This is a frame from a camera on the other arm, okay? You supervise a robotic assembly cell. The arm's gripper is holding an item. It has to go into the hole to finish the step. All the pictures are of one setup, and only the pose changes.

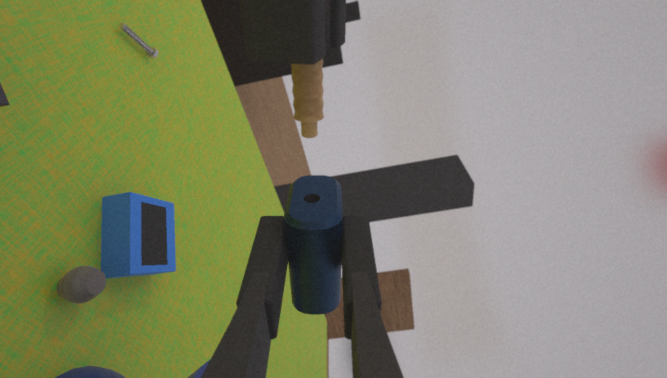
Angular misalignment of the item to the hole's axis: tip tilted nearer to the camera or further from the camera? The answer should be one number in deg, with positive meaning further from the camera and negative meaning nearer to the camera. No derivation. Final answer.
0.0
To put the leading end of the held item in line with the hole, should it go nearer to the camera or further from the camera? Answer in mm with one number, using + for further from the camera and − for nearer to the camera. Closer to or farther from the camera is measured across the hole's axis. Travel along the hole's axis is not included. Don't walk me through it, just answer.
0.0
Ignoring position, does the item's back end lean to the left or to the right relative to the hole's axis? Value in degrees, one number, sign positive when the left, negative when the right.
0.0

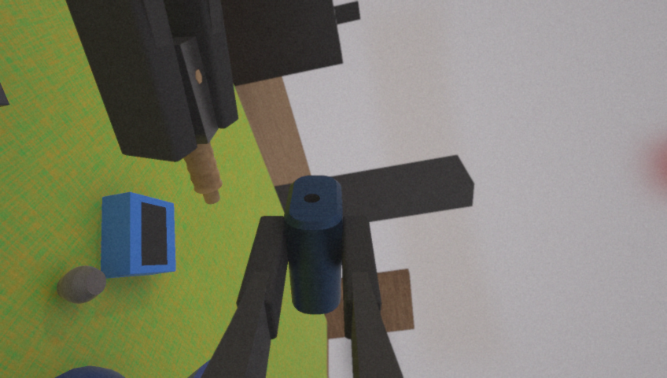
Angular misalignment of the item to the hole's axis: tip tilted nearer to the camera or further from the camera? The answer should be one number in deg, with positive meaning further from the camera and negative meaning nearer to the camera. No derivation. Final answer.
1.8
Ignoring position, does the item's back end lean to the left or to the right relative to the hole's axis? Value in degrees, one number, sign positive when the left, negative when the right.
3.3

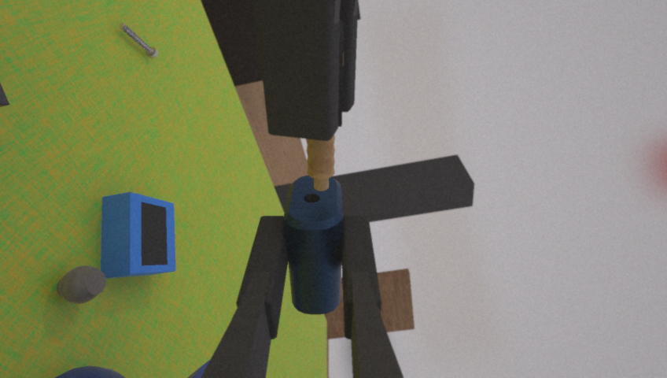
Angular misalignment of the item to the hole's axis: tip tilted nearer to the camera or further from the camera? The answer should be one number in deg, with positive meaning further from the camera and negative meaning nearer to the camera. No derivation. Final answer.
0.0
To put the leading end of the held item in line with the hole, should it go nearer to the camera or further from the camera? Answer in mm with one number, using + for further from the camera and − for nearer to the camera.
1.0
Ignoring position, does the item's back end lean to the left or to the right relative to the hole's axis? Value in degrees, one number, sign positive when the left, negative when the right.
0.0

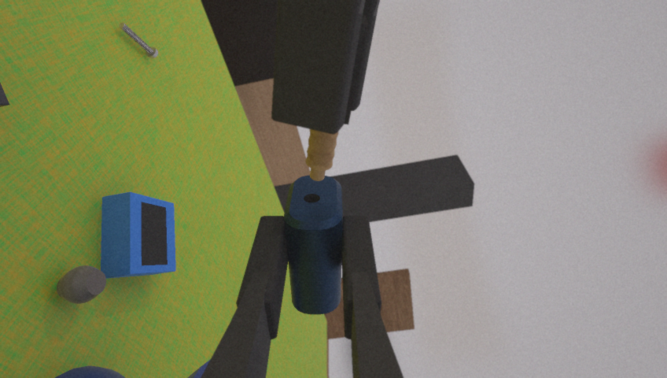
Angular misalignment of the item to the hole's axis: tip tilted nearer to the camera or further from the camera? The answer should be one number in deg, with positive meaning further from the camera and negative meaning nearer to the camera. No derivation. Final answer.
6.9
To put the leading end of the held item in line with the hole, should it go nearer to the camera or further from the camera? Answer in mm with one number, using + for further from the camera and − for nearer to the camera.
-1.8
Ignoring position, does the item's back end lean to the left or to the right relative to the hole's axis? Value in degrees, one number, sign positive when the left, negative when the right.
-8.1

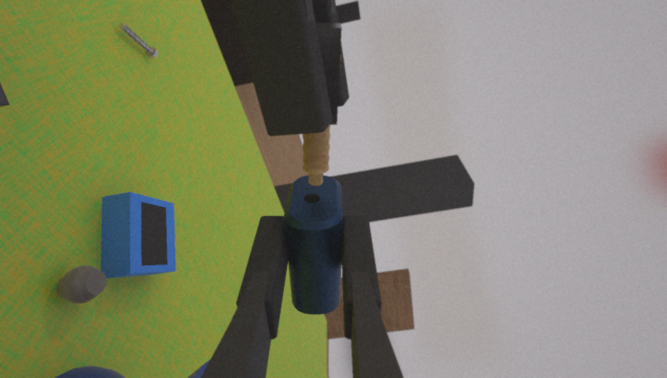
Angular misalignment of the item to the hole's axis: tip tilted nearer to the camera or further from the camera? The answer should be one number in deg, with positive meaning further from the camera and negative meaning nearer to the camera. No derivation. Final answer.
0.4
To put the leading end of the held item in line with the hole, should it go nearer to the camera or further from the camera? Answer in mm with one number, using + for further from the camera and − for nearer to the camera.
-4.0
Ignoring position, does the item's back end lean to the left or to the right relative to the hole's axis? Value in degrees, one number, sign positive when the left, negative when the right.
-2.0

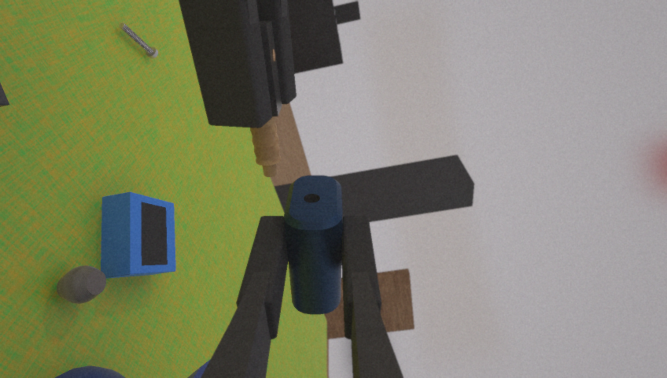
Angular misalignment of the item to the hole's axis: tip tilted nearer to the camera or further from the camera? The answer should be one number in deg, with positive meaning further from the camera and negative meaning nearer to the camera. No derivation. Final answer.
-0.9
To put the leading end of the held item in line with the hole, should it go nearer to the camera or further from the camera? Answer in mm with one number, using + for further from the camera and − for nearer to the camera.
-12.3
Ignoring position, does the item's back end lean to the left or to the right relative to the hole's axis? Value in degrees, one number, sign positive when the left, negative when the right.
2.2

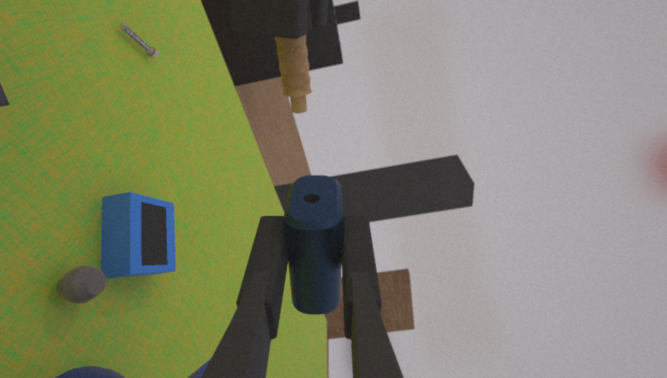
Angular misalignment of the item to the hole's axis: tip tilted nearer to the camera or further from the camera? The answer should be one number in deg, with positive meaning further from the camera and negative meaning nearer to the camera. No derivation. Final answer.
-1.6
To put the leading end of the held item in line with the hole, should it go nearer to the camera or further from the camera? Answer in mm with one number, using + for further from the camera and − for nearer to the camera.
-7.8
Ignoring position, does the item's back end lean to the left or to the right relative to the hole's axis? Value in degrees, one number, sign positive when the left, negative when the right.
4.1

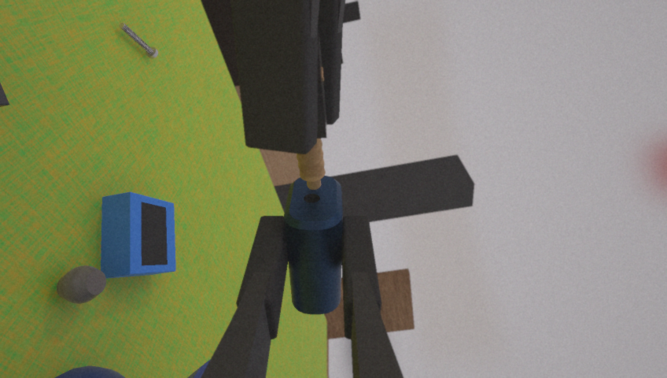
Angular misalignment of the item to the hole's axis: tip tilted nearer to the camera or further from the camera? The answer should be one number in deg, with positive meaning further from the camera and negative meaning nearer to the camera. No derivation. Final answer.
10.9
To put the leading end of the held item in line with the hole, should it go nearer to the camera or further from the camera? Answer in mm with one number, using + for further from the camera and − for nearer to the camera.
-5.5
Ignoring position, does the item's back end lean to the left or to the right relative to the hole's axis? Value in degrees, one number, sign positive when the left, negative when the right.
4.7
